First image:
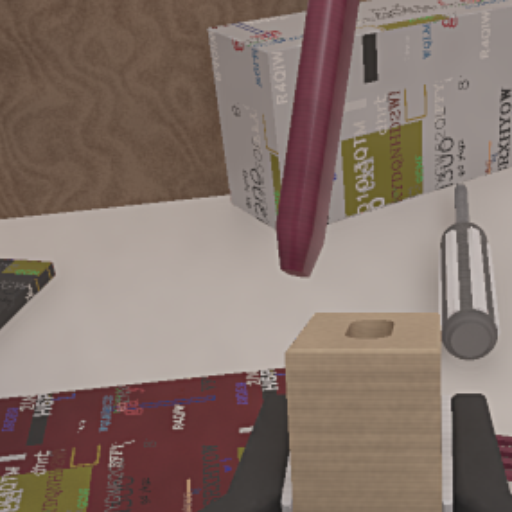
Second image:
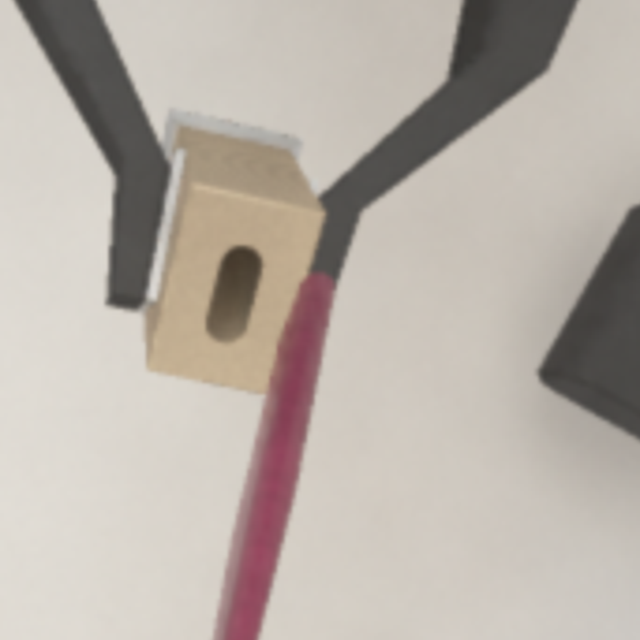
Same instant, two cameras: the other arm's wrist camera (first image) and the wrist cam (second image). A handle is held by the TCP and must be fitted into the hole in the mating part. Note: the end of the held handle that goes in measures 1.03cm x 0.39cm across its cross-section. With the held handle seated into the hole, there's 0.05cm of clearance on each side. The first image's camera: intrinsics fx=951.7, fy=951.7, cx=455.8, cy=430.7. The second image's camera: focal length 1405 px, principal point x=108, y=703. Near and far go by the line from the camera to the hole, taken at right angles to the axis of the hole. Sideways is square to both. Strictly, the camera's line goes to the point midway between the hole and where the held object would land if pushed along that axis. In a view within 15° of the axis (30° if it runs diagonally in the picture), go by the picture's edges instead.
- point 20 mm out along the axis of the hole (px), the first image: x=365, y=137
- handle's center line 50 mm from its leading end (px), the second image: x=249, y=576
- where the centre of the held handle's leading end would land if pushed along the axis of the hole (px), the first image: x=298, y=334
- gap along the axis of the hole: 6 mm

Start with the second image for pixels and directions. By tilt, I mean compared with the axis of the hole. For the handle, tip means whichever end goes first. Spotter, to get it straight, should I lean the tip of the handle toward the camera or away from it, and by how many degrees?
Away from the camera, 6.5°
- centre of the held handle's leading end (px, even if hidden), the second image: x=310, y=298
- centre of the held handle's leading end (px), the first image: x=295, y=273
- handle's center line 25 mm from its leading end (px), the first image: x=330, y=32

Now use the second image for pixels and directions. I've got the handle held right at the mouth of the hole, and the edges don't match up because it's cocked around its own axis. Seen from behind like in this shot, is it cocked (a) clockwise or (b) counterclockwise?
a

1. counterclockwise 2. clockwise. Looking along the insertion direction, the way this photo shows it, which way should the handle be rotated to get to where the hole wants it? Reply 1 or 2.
1

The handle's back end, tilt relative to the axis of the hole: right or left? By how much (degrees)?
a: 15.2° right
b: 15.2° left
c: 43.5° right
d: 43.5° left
b

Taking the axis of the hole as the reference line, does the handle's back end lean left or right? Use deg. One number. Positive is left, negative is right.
+15.2
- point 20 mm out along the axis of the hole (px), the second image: x=248, y=350
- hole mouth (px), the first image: x=370, y=328
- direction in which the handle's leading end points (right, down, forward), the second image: [0.21, -0.68, 0.71]
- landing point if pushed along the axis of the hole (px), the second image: x=304, y=282
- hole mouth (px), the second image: x=233, y=295

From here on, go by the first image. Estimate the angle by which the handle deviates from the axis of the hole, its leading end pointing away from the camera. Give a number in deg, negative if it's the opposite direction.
-12.9

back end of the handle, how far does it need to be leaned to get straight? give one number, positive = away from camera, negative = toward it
-12.9°

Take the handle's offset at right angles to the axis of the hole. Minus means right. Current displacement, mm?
8 mm

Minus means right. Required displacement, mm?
-8 mm
